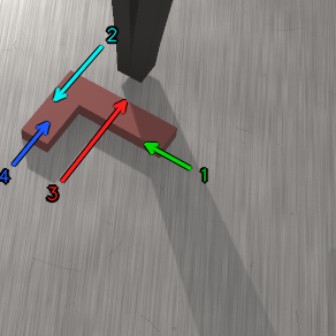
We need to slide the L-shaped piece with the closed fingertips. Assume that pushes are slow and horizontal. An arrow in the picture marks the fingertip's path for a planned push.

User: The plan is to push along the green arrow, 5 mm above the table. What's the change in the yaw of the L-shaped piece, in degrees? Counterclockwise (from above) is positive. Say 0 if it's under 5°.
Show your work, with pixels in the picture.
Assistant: The push goes from (189, 168) to (146, 144).
In the picture, it goes mostly left.
The center of mass is at (94, 116).
The push's line passes through the center of mass.
Pushing left, through the center of mass, slides it with almost no turn.
Answer: 0
